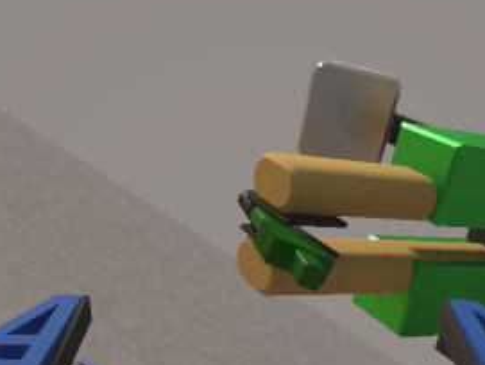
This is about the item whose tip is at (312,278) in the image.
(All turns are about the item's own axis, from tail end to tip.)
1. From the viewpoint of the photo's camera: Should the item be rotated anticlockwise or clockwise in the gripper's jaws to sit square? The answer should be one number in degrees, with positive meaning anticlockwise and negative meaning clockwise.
14
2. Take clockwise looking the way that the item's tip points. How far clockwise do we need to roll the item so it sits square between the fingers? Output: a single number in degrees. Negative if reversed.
14
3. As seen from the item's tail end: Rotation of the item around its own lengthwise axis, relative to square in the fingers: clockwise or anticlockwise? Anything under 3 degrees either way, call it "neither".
anticlockwise
